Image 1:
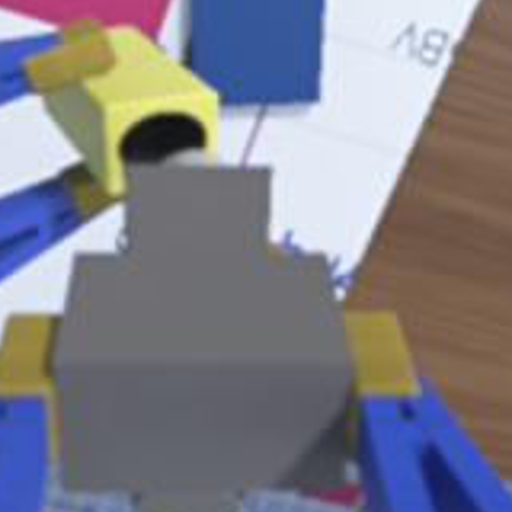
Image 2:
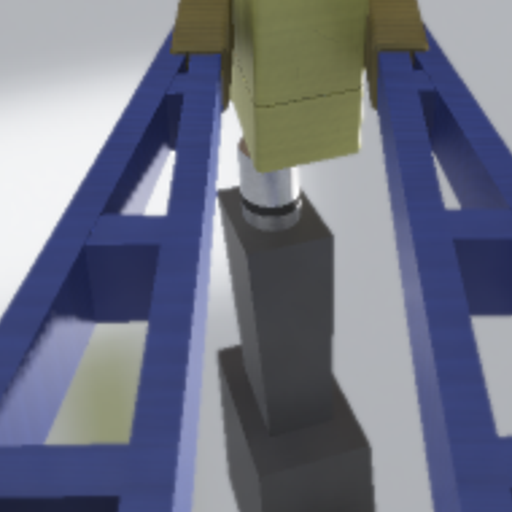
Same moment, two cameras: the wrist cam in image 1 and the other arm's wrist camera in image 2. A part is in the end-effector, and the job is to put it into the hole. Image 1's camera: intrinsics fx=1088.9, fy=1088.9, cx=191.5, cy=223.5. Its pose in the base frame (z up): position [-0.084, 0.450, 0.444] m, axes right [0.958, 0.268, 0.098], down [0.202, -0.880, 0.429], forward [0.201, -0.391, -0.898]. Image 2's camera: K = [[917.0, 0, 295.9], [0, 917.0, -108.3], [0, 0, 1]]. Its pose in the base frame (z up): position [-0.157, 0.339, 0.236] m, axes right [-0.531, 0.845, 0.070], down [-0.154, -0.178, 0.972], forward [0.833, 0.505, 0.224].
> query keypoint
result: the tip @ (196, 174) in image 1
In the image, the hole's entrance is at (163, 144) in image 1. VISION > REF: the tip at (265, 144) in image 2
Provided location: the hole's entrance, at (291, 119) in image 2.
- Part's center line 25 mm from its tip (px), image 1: (198, 256)
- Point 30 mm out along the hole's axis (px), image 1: (244, 225)
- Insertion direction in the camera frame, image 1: [-0.36, -0.40, 0.84]
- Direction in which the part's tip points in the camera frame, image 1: [-0.01, -0.45, 0.89]
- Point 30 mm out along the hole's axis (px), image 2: (290, 272)
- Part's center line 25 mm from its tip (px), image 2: (279, 310)
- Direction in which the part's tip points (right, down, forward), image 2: [-0.08, -0.99, -0.13]
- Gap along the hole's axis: 6 mm
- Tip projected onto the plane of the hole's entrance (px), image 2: (265, 109)
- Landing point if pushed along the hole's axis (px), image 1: (181, 159)

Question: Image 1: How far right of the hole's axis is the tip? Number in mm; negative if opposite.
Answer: 3

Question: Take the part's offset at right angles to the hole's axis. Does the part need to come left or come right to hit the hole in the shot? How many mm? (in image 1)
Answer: Left, 3 mm

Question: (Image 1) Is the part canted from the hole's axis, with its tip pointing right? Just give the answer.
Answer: Yes

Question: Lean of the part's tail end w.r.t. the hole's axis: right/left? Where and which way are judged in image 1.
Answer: Left

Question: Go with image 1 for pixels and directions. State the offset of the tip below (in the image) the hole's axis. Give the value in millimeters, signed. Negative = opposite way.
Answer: 3

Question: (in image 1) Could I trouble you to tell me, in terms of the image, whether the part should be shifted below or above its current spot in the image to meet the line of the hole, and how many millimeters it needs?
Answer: Above, 3 mm

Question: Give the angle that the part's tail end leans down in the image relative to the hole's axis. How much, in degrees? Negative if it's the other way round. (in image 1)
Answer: 1.2

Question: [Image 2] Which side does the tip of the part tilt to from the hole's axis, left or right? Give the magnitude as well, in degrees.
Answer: 4.5° left

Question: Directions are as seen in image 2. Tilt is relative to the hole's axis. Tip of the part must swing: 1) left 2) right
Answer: 2
